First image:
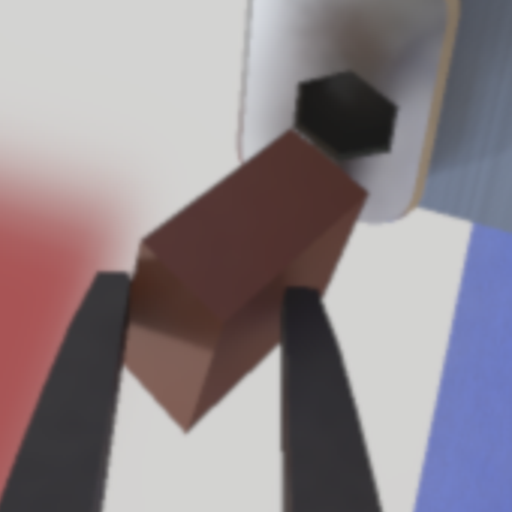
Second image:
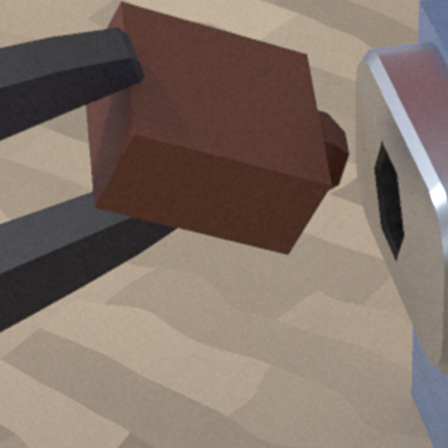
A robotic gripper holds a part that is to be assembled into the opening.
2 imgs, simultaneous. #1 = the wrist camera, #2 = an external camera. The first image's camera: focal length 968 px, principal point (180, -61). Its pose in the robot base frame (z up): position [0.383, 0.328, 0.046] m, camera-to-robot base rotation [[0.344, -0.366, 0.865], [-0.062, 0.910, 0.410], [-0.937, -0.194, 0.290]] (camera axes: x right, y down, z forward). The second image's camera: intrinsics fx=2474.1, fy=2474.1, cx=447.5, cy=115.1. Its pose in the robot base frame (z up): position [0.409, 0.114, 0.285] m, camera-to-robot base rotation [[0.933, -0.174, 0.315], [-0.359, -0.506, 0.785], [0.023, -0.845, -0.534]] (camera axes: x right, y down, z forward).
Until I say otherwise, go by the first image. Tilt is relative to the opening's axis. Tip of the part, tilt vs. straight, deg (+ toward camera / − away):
5°
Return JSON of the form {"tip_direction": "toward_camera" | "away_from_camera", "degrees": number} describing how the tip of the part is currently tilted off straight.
{"tip_direction": "toward_camera", "degrees": 5}
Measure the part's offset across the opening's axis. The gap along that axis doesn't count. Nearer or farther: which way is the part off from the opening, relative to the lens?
Farther
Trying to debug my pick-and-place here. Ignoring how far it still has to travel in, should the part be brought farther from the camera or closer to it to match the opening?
Closer
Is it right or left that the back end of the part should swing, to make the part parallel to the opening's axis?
right
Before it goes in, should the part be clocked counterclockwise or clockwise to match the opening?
counterclockwise
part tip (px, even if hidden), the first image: (330, 198)
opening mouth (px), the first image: (344, 117)
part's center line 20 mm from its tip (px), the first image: (253, 264)
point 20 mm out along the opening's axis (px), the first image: (316, 196)
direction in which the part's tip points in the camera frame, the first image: [0.70, -0.35, 0.62]
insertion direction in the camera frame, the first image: [0.35, -0.45, 0.82]
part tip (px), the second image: (335, 162)
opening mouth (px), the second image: (389, 201)
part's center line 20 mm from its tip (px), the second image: (223, 133)
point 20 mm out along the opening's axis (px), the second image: (266, 218)
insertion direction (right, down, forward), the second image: [0.96, -0.13, 0.24]
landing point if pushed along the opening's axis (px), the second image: (368, 158)
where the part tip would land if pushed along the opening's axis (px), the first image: (337, 177)
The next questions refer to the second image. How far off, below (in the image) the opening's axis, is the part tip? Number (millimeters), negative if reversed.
-7.4
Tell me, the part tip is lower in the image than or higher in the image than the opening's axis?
higher
